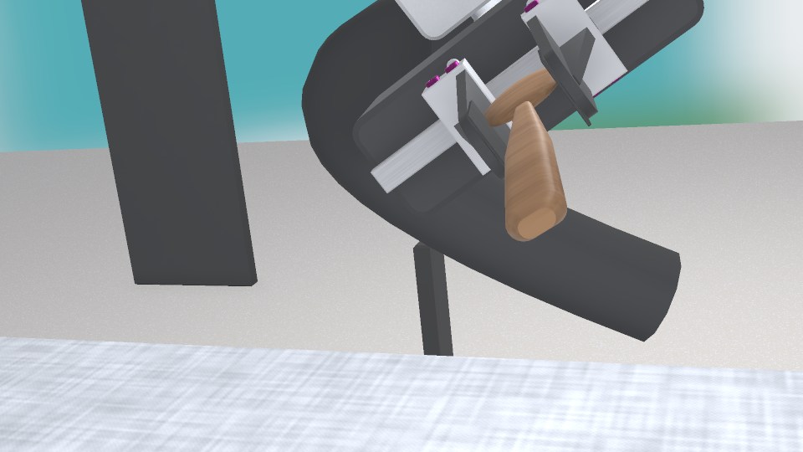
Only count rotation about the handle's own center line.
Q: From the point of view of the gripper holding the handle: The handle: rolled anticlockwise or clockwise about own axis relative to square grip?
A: Anticlockwise
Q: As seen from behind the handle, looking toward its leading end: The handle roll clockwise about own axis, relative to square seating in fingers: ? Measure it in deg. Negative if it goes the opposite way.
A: -3
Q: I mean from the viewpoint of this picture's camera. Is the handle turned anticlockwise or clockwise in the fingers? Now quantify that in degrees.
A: Clockwise, 3 degrees
